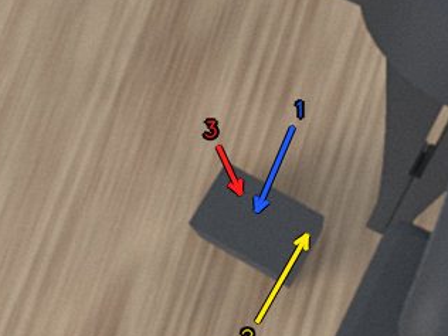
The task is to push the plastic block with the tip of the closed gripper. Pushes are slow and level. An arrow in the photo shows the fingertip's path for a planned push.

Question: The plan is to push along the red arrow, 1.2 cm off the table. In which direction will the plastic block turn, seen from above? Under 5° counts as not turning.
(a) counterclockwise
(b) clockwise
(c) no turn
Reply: c
